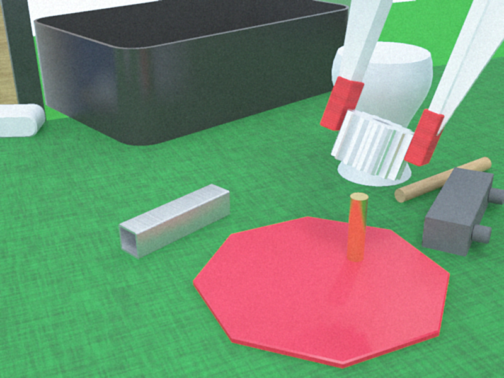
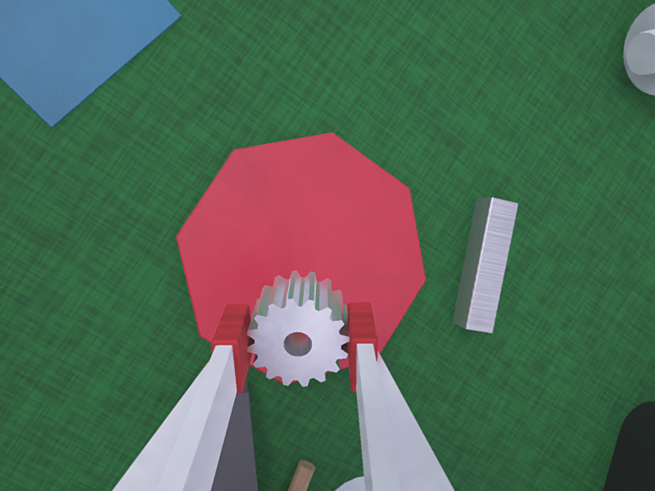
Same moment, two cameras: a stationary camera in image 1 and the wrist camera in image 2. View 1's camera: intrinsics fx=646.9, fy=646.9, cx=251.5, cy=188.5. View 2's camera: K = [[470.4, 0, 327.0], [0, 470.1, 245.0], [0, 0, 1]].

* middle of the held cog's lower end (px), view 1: (365, 165)
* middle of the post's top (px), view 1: (359, 196)
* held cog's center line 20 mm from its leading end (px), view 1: (382, 122)
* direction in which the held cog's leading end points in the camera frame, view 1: [-0.32, 0.91, 0.26]
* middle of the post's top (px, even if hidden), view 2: (307, 325)
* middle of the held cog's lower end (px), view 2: (301, 312)
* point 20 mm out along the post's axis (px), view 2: (316, 338)
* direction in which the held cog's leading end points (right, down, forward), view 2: [0.00, -0.37, 0.93]
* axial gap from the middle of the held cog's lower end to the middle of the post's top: 21 mm
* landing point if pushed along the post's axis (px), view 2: (292, 301)
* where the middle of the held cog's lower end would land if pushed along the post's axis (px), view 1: (362, 207)
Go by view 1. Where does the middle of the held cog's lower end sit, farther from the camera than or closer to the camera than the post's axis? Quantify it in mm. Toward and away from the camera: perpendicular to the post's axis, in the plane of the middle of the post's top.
closer, 11 mm
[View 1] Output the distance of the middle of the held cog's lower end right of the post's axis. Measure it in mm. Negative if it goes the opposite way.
2
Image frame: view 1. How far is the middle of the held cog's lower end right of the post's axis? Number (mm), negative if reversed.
2
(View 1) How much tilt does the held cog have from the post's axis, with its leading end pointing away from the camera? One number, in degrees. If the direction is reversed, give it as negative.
-13
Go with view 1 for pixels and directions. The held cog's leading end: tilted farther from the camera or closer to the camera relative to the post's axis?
closer
